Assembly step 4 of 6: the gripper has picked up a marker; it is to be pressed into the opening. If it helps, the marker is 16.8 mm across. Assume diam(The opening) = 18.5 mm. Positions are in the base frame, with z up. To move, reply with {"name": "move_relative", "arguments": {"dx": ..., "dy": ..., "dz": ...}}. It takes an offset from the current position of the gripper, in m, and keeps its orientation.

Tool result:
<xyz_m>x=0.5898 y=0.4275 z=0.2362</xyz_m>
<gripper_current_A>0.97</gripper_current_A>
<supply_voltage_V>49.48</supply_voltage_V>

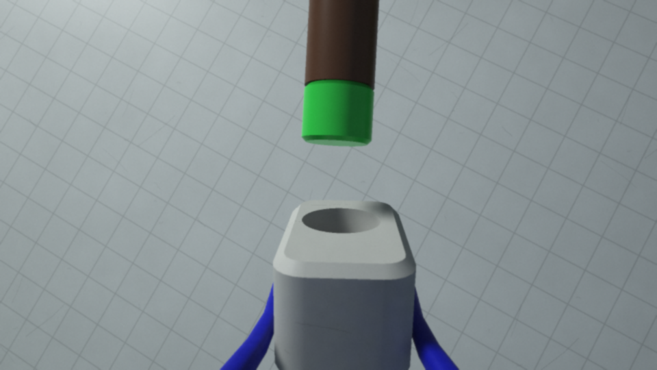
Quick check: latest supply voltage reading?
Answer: 49.48 V
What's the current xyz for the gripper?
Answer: x=0.5898 y=0.4275 z=0.2362
